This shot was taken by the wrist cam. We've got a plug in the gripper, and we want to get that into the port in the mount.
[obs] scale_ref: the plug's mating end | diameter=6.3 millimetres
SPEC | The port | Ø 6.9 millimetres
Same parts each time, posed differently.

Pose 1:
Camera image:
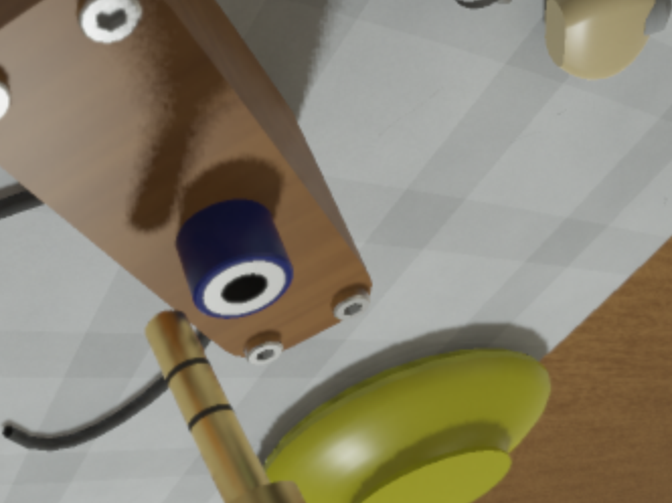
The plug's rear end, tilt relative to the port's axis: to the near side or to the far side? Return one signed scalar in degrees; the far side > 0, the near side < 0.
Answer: +2.8
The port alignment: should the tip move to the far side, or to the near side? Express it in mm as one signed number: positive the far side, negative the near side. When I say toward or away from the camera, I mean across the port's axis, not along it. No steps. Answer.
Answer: -0.3
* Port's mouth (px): [244, 288]
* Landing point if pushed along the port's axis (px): [162, 317]

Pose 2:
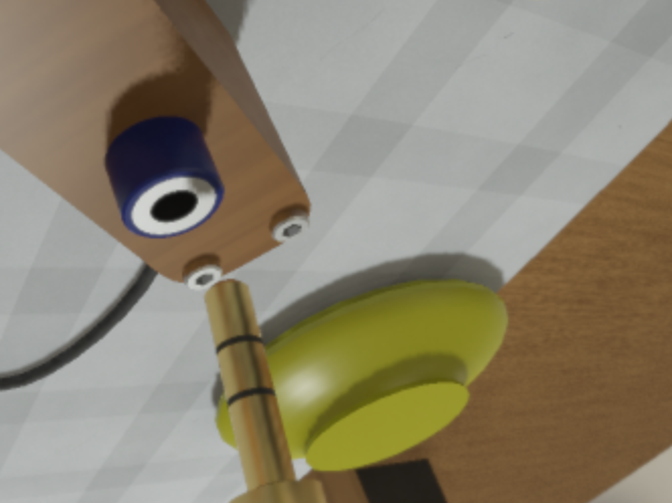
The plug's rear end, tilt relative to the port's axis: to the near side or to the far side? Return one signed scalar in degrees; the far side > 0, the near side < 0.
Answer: +2.4
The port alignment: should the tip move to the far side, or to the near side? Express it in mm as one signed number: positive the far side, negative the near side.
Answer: -6.6
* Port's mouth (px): [174, 206]
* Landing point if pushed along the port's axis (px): [201, 225]

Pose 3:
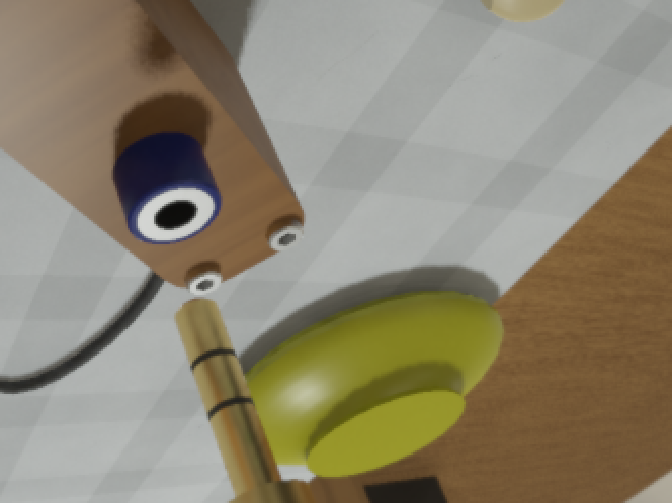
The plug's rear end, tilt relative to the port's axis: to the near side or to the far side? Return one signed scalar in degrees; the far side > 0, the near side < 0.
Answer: 0.0
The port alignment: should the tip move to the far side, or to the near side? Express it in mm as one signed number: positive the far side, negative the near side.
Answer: +0.2
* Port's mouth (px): [175, 214]
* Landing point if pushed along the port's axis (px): [163, 218]

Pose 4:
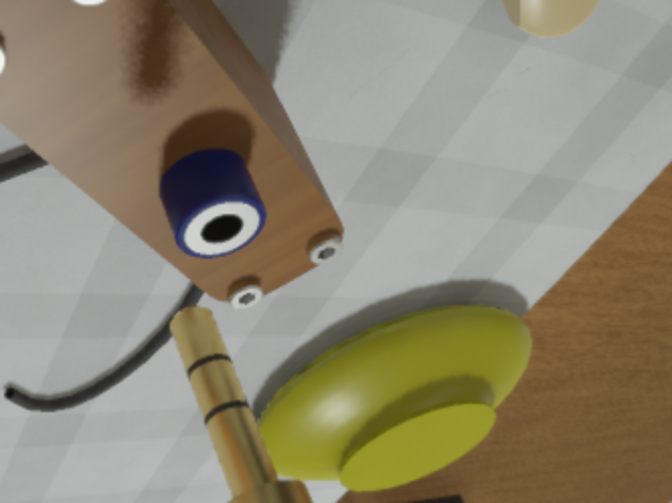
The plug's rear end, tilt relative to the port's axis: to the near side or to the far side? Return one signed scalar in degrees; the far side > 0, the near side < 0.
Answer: -0.5
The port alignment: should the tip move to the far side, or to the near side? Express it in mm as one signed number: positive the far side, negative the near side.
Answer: +3.3
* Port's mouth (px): [222, 228]
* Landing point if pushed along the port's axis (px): [162, 237]

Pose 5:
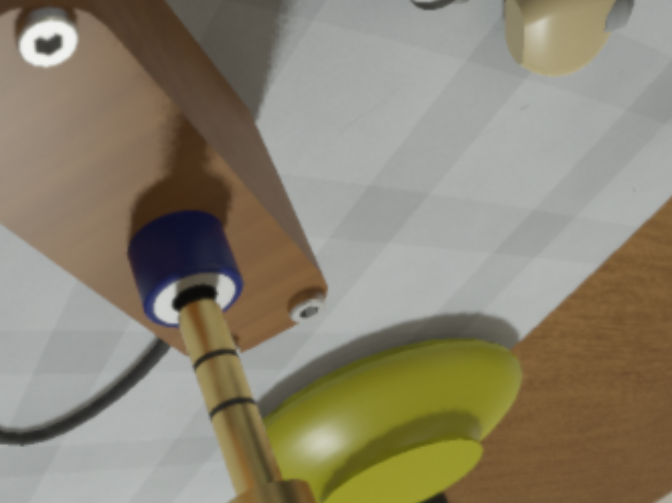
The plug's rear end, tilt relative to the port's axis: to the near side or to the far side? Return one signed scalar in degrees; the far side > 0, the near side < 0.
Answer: +0.2
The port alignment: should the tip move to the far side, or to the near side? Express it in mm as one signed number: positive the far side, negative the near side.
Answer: +0.1
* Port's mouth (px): [194, 299]
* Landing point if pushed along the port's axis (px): [194, 298]

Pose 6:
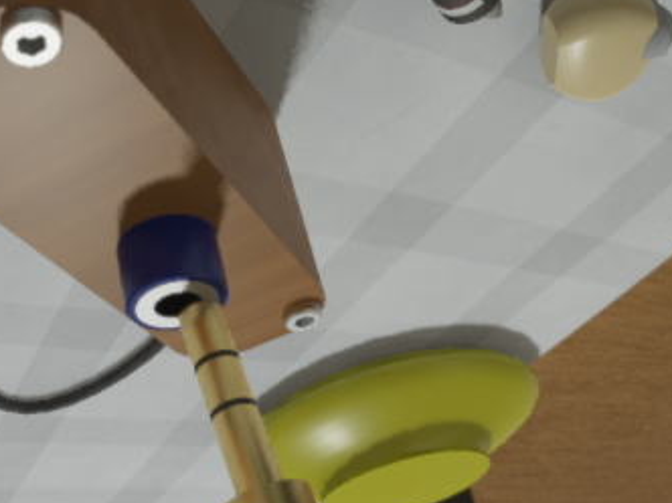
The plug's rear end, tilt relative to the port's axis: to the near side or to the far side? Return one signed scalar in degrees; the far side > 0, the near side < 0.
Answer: -2.2
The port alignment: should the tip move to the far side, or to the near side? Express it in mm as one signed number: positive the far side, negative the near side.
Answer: -1.7
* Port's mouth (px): [177, 304]
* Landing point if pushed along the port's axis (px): [198, 307]

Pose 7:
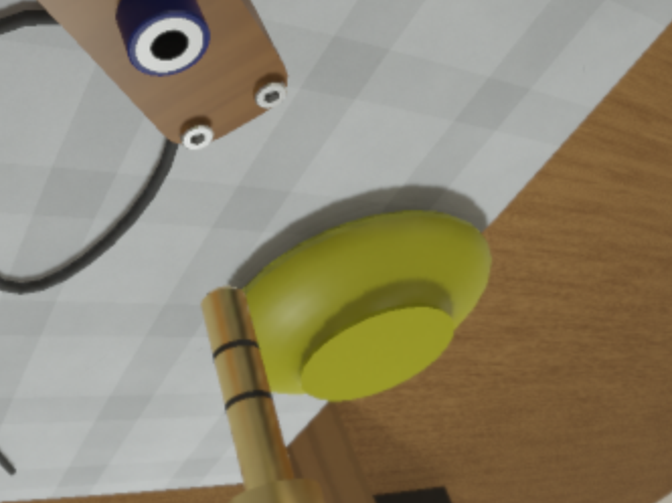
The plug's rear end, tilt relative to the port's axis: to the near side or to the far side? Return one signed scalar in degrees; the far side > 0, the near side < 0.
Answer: +2.4
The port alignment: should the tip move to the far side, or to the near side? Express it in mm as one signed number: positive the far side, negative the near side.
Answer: -1.2
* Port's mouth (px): [169, 45]
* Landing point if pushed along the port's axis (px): [139, 62]

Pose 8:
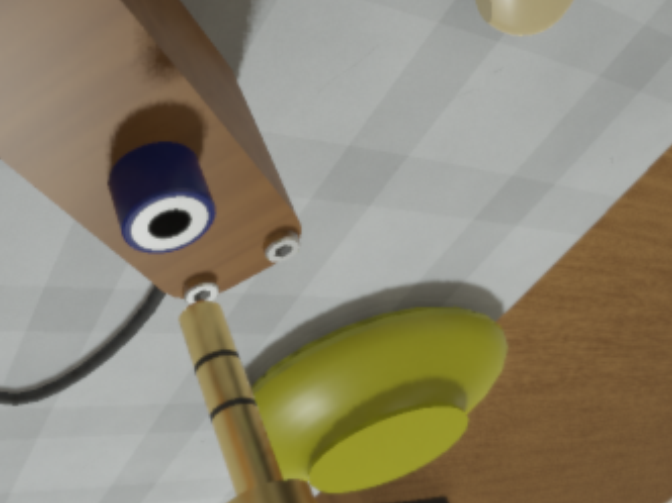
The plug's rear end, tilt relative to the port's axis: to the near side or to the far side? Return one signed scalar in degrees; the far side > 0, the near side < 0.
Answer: 0.0
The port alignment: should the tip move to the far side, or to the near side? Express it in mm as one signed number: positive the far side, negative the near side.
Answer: 0.0
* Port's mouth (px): [169, 223]
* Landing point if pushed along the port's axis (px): [169, 223]
